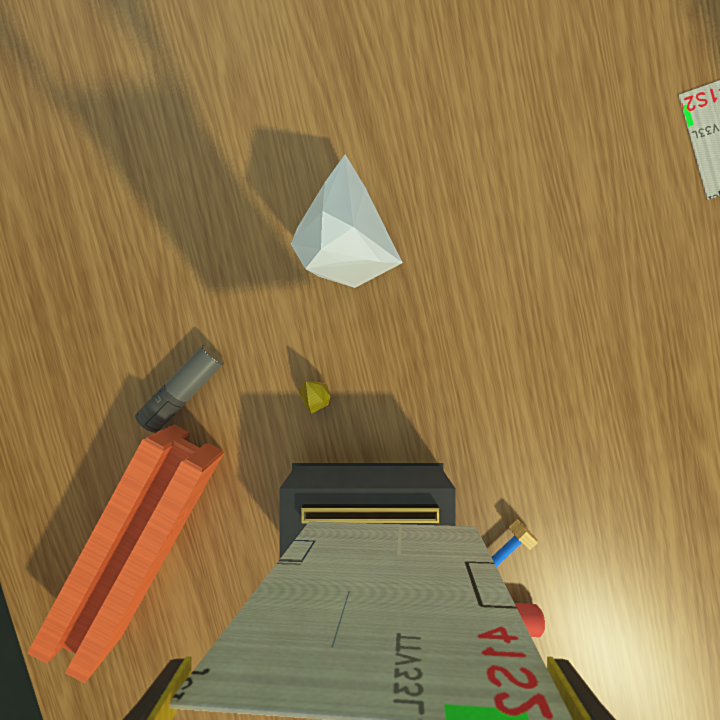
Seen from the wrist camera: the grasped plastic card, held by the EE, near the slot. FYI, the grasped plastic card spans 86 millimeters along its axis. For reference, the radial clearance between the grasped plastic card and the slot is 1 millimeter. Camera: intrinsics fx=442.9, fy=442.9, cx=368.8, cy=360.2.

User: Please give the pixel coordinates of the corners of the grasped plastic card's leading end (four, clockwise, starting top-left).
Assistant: (313, 521), (471, 526), (471, 529), (313, 524)

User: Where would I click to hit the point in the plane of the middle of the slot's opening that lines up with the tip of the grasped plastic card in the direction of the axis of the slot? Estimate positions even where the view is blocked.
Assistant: (385, 484)

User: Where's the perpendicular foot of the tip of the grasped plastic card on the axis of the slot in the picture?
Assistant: (370, 567)

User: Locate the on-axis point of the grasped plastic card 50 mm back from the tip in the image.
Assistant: (381, 595)

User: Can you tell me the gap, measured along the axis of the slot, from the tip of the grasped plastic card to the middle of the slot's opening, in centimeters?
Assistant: 4.69 cm

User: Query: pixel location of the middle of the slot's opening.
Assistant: (370, 516)

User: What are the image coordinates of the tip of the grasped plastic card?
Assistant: (391, 525)

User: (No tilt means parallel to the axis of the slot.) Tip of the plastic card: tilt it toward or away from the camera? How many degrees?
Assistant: Toward, 4°

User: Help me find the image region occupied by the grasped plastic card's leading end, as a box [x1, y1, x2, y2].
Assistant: [313, 521, 471, 529]

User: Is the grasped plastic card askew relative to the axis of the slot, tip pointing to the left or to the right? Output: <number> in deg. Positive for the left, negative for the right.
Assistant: -5

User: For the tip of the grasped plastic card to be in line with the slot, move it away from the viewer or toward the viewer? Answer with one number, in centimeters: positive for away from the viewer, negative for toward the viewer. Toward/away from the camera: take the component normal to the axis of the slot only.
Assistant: 1.31

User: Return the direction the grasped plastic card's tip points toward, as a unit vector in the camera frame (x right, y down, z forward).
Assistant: [0.09, 0.07, 0.99]
